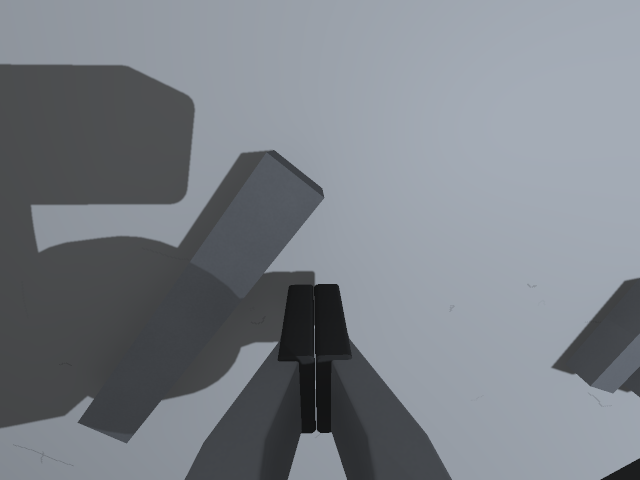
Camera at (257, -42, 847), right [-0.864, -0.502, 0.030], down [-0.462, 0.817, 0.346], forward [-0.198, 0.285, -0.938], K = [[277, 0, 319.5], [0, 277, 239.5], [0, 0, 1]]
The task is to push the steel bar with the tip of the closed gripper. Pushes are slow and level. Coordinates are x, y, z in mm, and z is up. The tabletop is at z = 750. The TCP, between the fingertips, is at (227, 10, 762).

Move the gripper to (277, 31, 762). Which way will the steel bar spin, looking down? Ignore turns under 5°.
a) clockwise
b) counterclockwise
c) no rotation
b

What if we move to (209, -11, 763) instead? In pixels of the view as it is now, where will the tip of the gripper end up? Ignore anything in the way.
(389, 292)

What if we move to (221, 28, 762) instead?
(302, 355)
